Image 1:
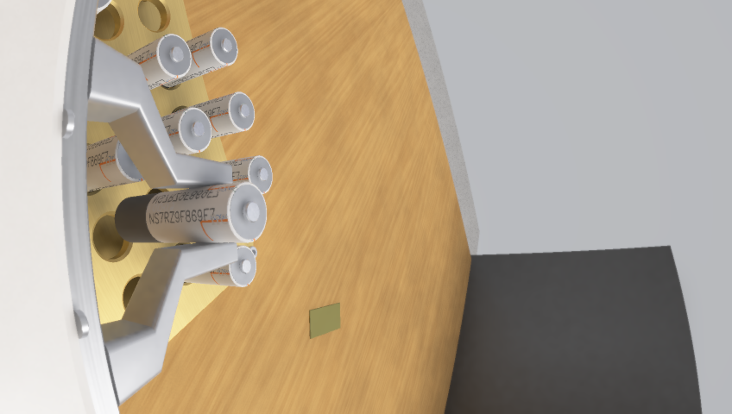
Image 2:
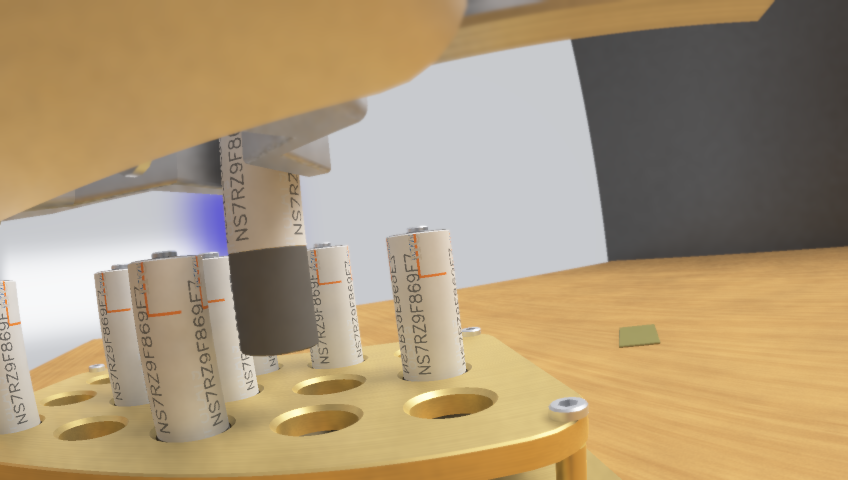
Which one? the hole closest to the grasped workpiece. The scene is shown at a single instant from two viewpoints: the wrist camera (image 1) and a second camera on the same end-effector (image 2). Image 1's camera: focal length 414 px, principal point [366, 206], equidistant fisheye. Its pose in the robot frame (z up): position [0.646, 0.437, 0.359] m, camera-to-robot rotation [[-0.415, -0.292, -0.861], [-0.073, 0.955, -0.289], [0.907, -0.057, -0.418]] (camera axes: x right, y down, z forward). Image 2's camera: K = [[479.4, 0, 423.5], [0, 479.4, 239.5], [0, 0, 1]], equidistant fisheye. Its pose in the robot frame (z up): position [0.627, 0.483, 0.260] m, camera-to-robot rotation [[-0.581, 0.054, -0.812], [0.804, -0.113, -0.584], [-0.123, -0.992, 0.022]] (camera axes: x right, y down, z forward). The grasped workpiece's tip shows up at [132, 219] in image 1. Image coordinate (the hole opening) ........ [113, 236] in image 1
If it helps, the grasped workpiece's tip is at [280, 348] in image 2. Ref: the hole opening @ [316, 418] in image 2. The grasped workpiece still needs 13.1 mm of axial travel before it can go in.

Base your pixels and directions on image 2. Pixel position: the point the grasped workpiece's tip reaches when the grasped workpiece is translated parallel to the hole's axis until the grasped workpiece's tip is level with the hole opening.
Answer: [292, 417]
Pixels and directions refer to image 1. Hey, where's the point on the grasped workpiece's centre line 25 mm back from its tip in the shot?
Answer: [181, 216]
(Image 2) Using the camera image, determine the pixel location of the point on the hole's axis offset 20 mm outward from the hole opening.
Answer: [298, 309]
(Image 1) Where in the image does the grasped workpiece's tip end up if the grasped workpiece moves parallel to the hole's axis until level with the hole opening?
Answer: [112, 221]
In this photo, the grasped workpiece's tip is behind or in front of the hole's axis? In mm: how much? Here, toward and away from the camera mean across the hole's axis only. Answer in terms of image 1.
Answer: 0.0 mm
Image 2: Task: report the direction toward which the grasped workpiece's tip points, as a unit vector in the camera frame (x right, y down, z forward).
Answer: [0.12, 0.99, -0.02]
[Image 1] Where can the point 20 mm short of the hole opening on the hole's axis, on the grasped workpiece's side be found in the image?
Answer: [145, 236]
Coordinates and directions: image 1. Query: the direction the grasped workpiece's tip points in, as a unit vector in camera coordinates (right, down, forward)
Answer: [-0.91, 0.06, 0.42]
